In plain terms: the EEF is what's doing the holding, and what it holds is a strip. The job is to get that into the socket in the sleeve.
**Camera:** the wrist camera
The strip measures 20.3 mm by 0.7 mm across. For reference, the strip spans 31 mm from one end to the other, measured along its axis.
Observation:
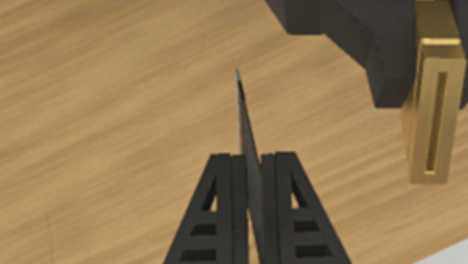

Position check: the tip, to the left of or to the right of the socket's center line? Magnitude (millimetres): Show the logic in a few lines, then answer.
Tip at (238, 120), socket at (436, 125)
Gap along the axis ≈ 1.9 mm
Pushed straight in, it lands at (239, 114)
Its miss has a component of 196.1 px left
Scale that way ≈ 5.66 px/mm
Offset = 196.1 / 5.66 = 34.6 mm
Final answer: 34.6 mm left
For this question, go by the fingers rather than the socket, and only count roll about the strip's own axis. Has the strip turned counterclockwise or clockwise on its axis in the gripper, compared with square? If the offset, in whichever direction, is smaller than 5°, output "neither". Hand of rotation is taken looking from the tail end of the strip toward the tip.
neither
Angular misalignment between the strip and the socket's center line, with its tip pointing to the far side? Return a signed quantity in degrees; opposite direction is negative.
0
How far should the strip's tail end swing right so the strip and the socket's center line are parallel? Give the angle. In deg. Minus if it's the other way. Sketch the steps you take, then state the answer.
Tip at (238, 120)
30 mm back along its center line: (262, 228)
If it were straight, that would be at (224, 233)
The difference has a component of 37.7 px right
At about 6.82 px/mm, that's 37.7 / 6.82 = 5.5 mm
Its tail end leans asin(5.5 / 30) = 11° that way, so its tip points left
Final answer: -11
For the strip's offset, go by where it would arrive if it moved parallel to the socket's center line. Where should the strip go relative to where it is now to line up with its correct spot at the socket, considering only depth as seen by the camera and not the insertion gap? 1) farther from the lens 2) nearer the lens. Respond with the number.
1
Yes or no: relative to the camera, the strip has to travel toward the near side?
No
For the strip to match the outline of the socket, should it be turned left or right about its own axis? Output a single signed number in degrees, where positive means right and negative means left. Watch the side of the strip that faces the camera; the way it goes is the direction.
0
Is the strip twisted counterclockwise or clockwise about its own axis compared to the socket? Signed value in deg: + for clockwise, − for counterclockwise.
0
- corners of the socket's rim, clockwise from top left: (439, 73), (447, 73), (433, 172), (425, 172)
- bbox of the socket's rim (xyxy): [425, 73, 447, 172]
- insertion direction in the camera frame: [0.00, -0.65, 0.76]
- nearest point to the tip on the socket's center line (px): (437, 131)
